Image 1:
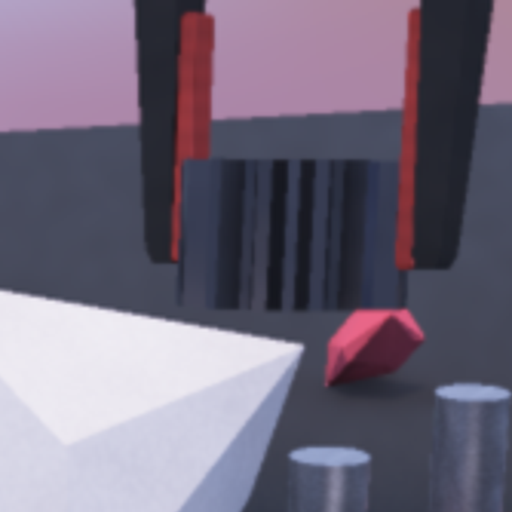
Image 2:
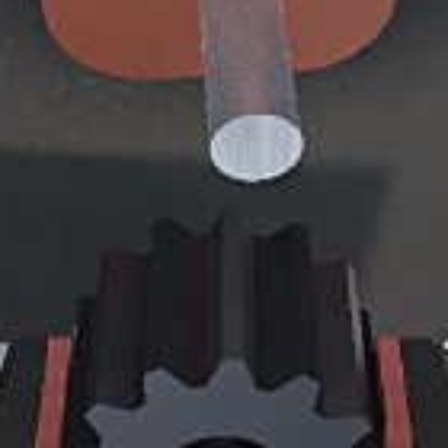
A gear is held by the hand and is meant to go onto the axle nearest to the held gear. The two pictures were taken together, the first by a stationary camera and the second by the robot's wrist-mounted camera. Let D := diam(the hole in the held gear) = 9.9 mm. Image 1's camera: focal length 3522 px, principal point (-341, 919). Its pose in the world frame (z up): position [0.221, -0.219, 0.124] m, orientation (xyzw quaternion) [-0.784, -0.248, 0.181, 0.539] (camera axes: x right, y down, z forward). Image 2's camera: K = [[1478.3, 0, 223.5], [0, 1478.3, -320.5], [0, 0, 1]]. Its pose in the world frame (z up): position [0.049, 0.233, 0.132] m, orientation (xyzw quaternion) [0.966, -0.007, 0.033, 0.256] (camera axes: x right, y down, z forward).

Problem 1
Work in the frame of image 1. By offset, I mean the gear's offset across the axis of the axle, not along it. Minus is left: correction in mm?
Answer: 5.0 mm
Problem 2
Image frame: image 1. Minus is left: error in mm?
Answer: -5.0 mm
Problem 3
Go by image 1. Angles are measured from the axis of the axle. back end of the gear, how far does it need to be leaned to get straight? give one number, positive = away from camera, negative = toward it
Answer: -9°
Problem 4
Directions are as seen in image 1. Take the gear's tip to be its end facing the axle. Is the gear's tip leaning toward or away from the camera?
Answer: It's leaning toward the camera.
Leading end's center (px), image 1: (290, 307)
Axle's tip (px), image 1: (330, 456)
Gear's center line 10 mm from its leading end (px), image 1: (294, 212)
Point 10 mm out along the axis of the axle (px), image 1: (334, 365)
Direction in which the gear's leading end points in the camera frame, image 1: [-0.01, 0.98, 0.20]
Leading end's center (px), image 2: (223, 324)
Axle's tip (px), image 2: (256, 147)
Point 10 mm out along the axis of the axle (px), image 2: (266, 236)
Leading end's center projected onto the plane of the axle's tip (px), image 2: (211, 172)
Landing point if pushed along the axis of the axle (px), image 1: (283, 456)
